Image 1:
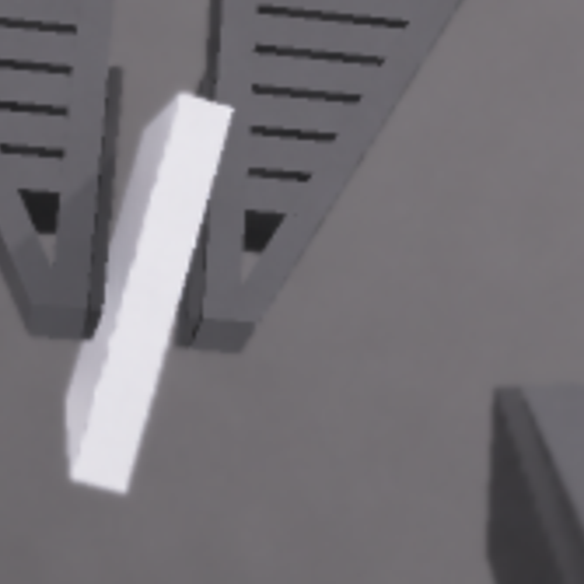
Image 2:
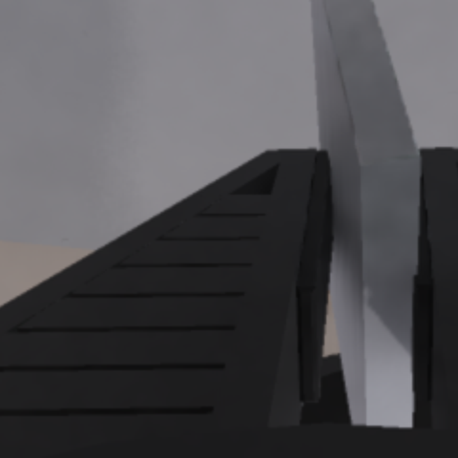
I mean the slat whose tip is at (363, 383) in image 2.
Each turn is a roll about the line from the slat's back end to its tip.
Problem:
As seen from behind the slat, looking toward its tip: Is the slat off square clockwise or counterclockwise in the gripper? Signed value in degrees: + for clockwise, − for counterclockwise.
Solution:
-11
